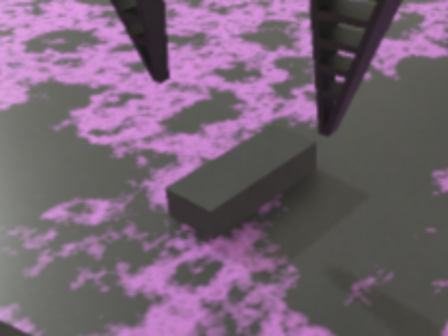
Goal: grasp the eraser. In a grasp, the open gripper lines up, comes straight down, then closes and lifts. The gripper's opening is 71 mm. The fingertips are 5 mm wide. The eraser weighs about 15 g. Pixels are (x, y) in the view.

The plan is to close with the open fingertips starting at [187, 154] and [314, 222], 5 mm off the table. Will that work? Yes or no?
Yes
